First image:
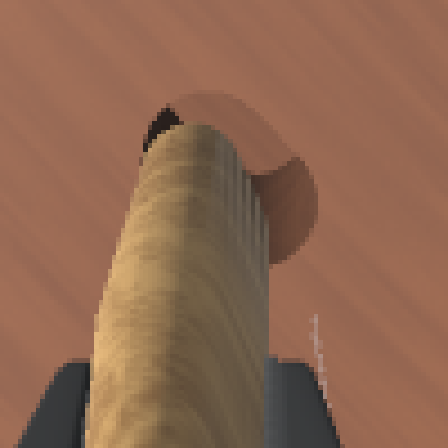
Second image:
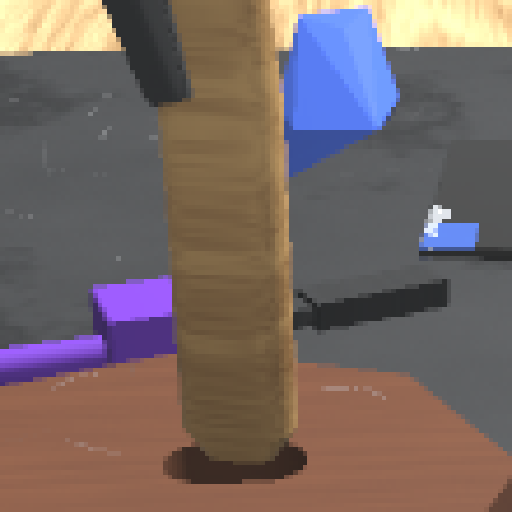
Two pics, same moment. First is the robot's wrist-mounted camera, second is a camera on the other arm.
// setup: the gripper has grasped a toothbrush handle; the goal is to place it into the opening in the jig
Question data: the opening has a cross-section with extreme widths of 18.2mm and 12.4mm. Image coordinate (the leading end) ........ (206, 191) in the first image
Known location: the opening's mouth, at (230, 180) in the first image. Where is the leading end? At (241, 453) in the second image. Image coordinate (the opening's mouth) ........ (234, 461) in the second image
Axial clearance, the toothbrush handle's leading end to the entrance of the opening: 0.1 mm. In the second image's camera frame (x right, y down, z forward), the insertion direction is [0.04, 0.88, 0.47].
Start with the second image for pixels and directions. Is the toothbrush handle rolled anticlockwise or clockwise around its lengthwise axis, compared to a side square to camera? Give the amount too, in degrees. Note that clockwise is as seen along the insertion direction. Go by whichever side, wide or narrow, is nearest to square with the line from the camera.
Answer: Clockwise, 23 deg
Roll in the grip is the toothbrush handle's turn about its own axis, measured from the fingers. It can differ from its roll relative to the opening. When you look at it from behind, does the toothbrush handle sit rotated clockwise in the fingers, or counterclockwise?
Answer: counterclockwise
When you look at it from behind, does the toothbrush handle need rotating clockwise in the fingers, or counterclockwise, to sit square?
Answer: clockwise
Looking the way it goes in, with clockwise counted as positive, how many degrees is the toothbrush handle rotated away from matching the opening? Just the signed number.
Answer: +20
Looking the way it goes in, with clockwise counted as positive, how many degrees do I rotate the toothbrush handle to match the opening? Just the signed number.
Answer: -20
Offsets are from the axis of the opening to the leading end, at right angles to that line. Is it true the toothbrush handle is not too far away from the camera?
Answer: No
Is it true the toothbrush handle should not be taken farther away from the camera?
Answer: Yes
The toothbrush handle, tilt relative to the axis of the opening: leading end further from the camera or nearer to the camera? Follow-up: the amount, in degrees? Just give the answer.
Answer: 0 deg
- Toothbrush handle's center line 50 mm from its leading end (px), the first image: (177, 400)
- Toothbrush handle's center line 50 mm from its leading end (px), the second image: (217, 55)
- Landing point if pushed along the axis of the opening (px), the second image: (241, 454)
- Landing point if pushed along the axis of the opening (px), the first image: (206, 190)
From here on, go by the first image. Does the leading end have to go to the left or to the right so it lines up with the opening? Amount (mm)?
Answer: Right, 2 mm
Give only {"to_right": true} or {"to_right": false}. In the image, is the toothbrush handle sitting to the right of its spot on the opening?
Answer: {"to_right": false}
